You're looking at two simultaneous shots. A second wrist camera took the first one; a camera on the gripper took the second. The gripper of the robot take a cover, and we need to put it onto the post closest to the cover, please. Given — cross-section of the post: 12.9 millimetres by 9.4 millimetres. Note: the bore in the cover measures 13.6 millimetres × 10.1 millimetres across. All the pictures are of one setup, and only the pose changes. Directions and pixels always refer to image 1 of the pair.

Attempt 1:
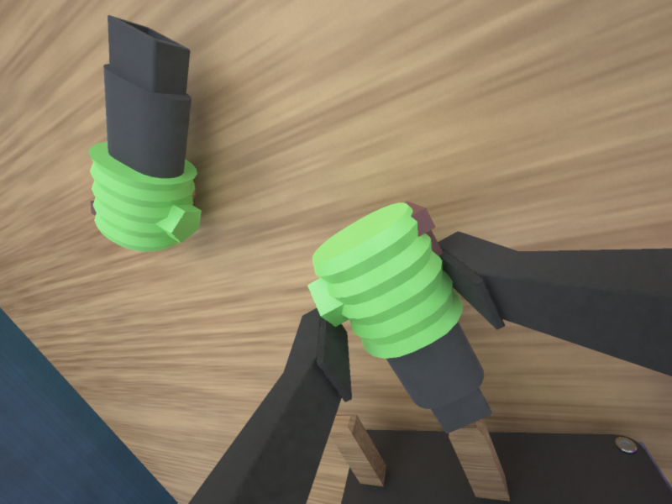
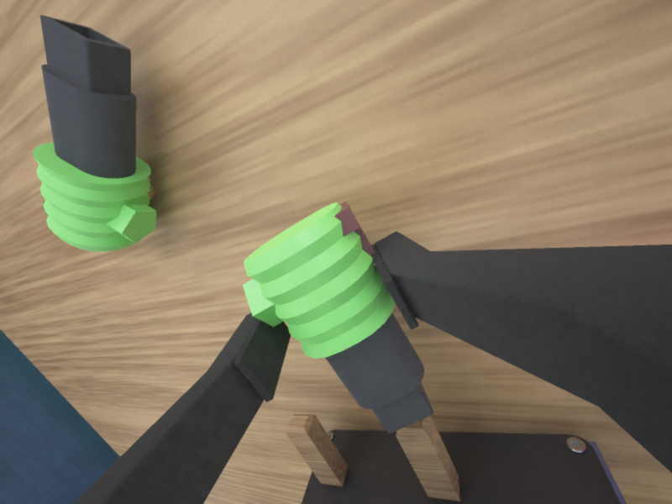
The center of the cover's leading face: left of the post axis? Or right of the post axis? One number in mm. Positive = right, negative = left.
0.9

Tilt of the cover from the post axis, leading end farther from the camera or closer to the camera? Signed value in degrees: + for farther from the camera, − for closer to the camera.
-2

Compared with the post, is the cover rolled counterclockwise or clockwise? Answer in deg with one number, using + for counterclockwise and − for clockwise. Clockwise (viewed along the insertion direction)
20

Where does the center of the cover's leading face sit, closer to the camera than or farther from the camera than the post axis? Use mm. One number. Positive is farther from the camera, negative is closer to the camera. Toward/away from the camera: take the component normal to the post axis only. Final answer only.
-1.4

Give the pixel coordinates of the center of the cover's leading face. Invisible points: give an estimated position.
(460, 407)

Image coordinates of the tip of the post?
(463, 421)

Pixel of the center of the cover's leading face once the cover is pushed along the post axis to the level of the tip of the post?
(467, 424)

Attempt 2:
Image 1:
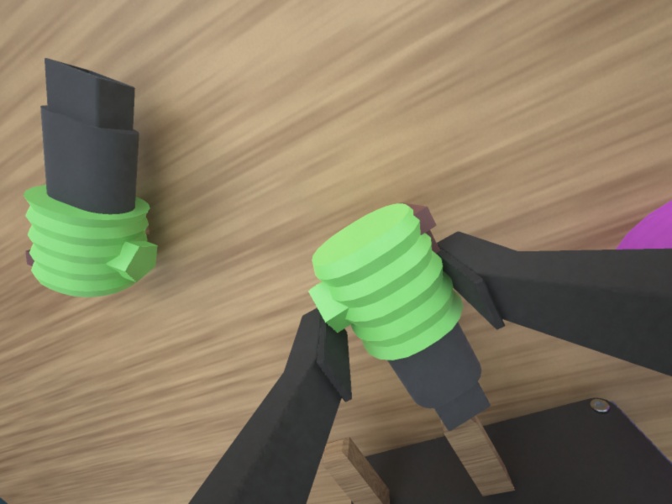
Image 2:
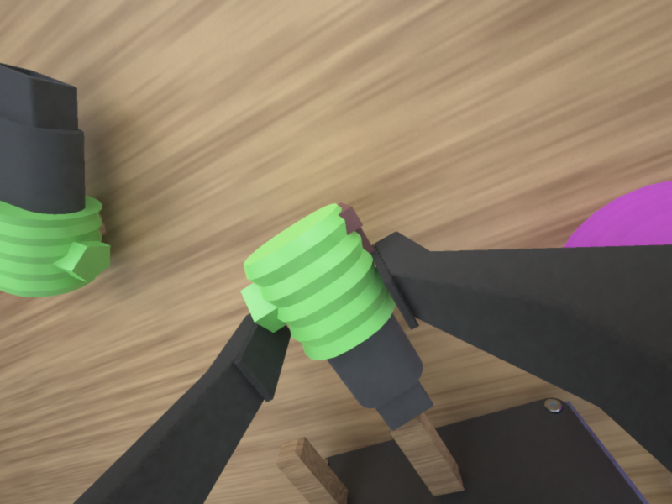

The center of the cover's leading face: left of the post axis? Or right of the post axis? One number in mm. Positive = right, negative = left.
3.4

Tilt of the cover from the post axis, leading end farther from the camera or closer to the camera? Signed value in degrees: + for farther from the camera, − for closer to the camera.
2

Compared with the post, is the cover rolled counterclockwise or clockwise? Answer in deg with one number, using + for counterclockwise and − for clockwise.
17

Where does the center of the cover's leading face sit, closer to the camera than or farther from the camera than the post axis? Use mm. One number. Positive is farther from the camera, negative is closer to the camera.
-0.6

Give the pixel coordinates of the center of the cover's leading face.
(458, 403)

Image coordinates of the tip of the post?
(454, 413)

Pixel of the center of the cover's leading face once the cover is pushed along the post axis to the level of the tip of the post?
(463, 411)
